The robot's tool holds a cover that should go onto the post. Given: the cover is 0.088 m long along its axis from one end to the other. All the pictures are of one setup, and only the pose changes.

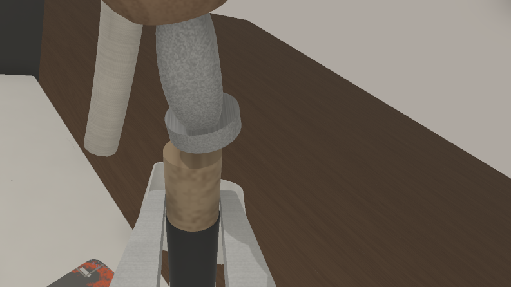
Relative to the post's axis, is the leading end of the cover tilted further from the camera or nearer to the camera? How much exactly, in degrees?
further, 5°
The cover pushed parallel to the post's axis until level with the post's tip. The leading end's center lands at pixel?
[204, 148]
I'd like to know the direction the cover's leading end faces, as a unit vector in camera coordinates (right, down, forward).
[0.19, 0.69, 0.69]

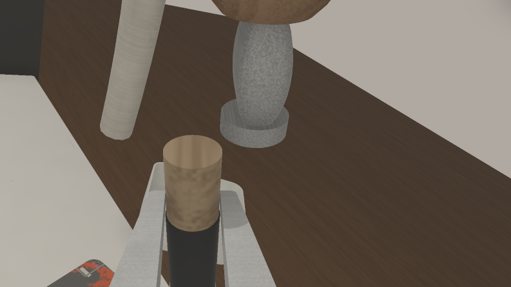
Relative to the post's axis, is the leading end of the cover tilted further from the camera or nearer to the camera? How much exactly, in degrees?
0°
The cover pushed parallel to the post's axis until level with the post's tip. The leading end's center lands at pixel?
[252, 130]
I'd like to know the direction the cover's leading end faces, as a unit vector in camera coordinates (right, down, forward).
[0.00, 0.77, 0.64]

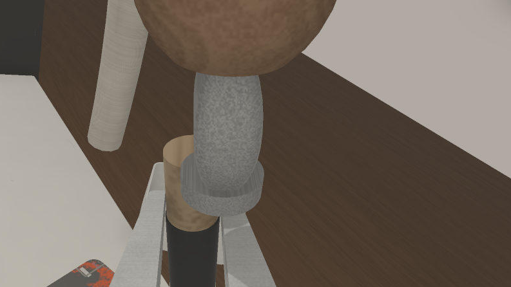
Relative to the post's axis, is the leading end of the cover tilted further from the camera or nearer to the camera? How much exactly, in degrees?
0°
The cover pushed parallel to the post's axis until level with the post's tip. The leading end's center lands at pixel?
[220, 189]
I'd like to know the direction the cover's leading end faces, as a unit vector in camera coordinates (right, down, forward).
[0.00, 0.77, 0.64]

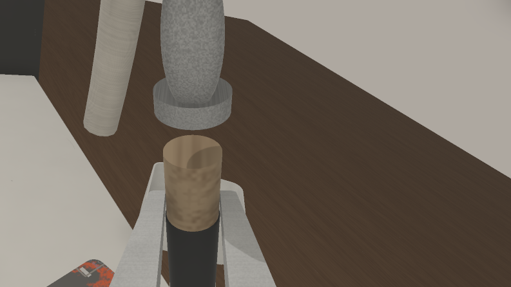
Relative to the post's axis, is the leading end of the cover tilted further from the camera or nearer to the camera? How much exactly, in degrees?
0°
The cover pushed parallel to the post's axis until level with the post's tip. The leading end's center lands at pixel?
[192, 150]
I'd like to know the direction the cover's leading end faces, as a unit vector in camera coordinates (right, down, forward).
[0.00, 0.77, 0.64]

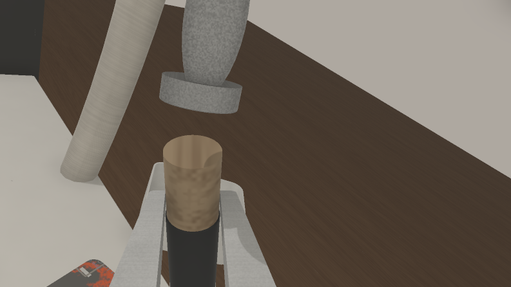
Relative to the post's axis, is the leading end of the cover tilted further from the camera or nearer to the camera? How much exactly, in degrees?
nearer, 18°
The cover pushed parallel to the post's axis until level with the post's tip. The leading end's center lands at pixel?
[197, 154]
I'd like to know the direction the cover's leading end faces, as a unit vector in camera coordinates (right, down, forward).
[-0.16, 0.91, 0.37]

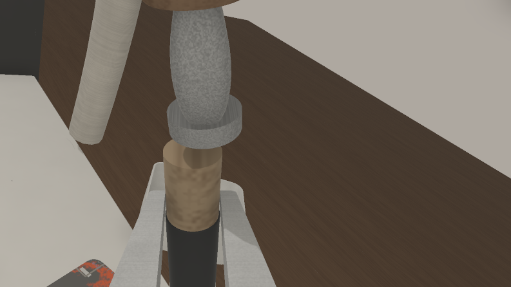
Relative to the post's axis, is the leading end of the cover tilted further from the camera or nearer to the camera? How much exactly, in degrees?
further, 2°
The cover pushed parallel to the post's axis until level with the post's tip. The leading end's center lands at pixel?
[204, 147]
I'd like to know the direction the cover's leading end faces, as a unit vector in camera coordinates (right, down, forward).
[0.08, 0.74, 0.66]

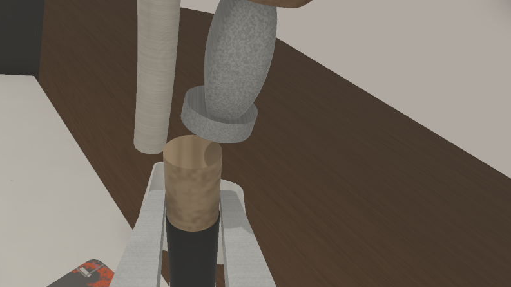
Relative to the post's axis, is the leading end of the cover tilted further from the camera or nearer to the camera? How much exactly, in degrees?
0°
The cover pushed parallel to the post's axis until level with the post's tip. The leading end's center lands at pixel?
[215, 145]
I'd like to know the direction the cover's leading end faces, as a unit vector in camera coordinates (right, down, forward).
[-0.20, 0.74, 0.64]

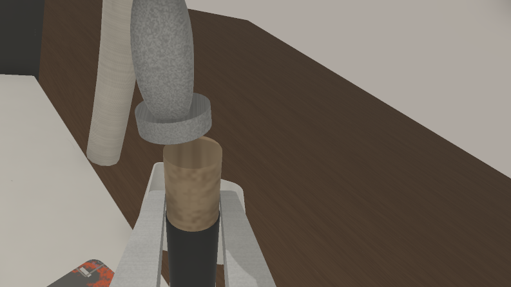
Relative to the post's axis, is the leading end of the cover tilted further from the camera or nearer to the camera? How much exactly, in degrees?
nearer, 5°
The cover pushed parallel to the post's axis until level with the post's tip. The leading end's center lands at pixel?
[175, 149]
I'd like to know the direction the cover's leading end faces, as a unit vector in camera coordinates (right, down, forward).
[0.09, 0.81, 0.58]
